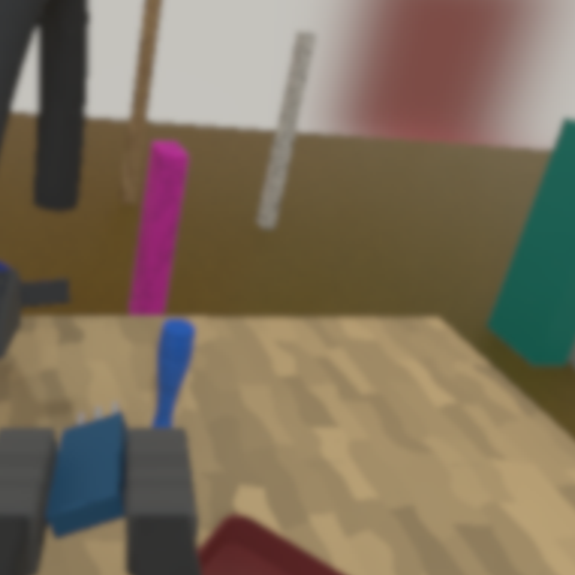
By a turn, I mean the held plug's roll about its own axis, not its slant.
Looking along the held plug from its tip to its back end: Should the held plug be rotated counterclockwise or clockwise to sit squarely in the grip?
Counterclockwise
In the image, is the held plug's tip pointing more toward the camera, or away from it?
Away
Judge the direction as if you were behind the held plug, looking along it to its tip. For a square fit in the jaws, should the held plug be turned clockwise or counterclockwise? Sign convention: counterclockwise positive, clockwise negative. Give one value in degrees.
-20
